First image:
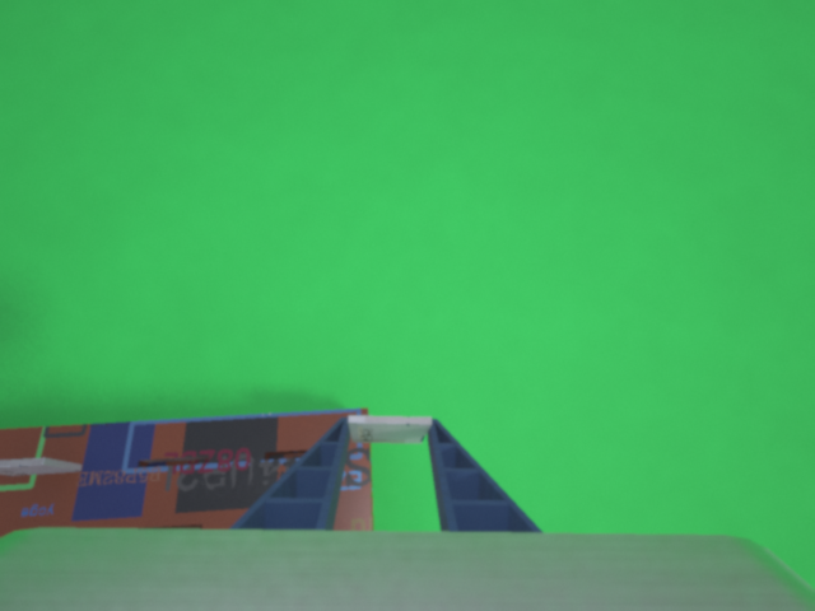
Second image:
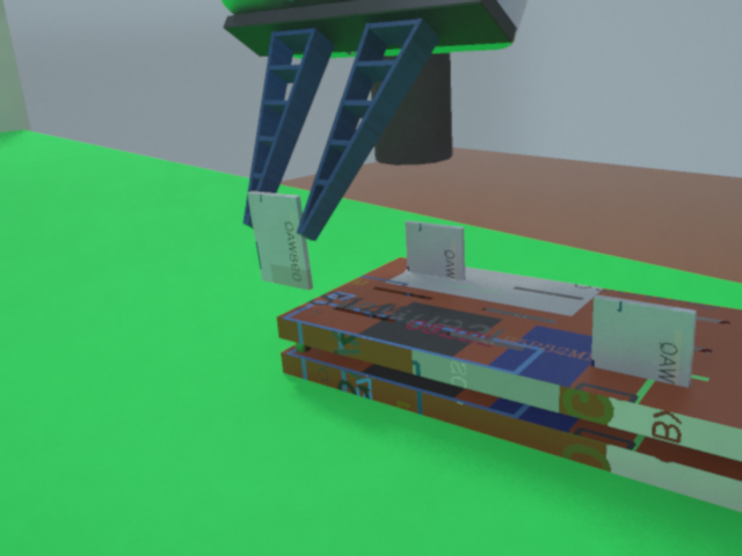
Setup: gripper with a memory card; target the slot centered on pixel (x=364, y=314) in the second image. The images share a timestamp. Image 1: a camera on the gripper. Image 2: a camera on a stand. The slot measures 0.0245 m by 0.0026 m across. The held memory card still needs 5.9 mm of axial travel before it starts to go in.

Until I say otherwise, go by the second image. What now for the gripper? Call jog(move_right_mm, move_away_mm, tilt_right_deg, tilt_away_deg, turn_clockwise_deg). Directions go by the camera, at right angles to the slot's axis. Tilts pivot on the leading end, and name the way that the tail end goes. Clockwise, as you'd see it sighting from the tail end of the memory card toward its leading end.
jog(24.6, -19.6, 2, 0, -4)
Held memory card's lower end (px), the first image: (387, 440)
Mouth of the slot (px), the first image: (299, 454)
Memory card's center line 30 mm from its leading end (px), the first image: (389, 421)
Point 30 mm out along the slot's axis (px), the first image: (281, 440)
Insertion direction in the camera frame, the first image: [-0.02, 0.41, 0.91]
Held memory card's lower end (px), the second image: (287, 284)
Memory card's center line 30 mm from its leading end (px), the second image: (273, 199)
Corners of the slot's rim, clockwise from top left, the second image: (332, 309), (337, 306), (397, 319), (392, 322)
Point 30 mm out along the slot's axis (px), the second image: (357, 224)
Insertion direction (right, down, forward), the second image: [0.06, 0.95, 0.32]
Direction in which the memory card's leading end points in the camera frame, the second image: [0.11, 0.94, 0.32]
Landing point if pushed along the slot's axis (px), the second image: (288, 300)
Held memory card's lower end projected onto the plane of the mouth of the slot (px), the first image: (387, 442)
